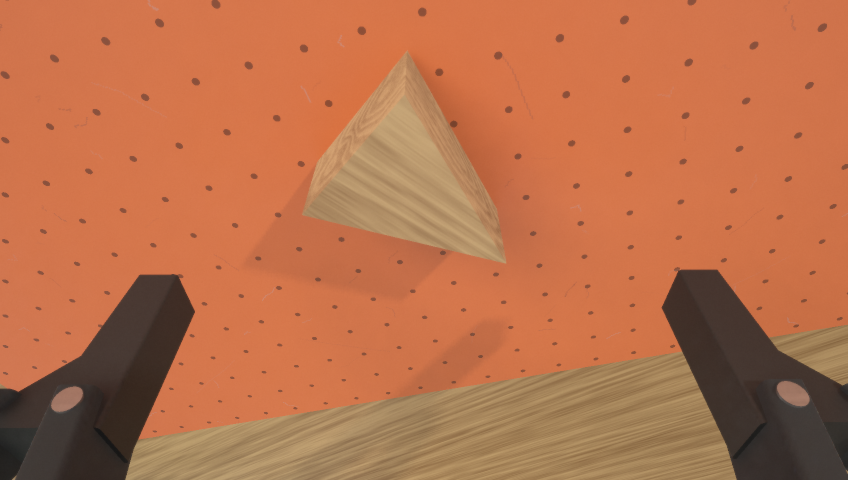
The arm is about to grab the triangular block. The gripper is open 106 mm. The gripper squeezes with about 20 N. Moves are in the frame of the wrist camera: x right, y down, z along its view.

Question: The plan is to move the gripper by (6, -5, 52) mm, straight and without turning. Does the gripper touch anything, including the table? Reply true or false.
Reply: true
